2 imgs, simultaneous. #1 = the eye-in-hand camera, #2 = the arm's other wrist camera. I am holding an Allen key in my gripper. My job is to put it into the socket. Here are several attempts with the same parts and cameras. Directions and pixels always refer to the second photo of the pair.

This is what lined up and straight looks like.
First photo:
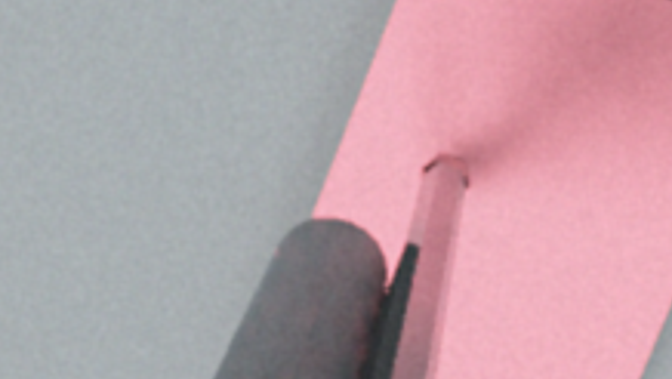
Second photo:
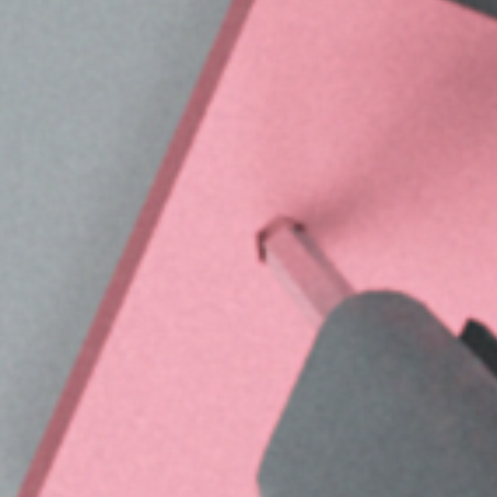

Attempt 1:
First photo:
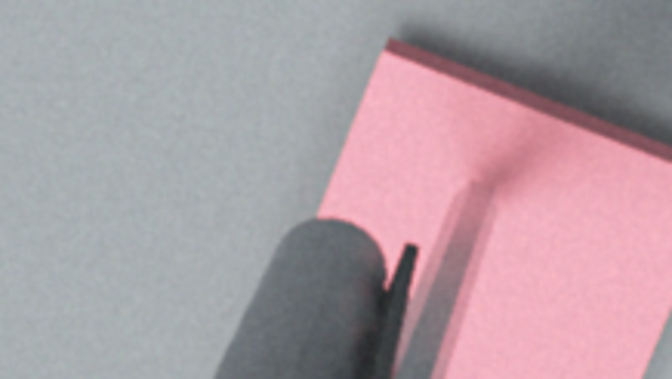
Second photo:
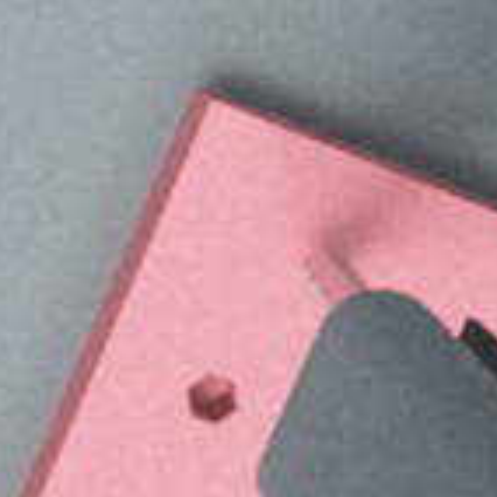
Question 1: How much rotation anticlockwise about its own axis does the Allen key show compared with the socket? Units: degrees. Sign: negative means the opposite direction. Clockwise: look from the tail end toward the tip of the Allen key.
0.0

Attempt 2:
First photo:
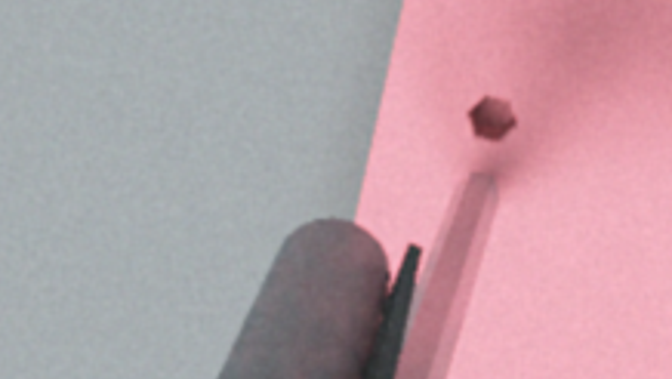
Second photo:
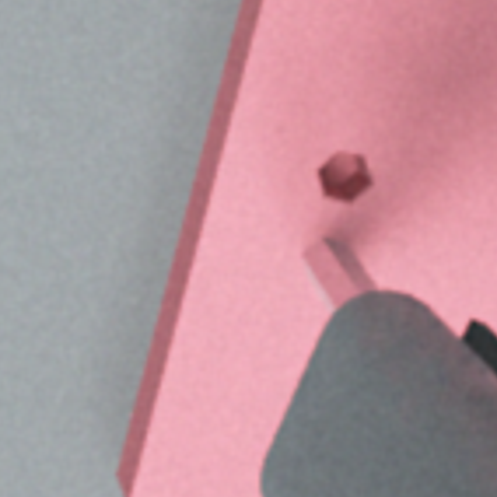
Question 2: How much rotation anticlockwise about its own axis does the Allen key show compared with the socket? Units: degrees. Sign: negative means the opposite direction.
-0.3

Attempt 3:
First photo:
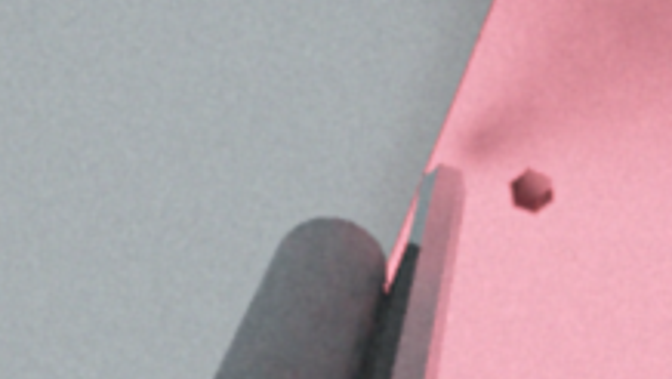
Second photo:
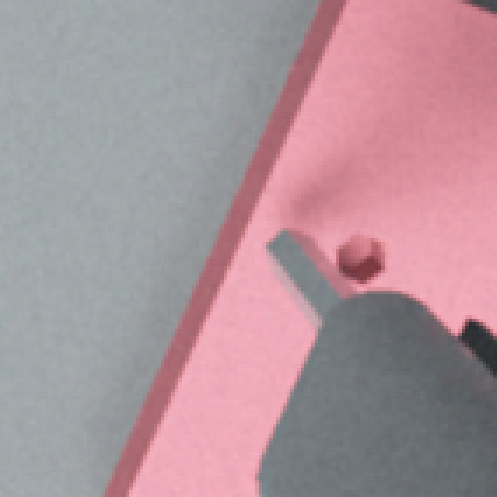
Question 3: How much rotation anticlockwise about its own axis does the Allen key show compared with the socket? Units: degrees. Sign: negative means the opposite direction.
+4.3
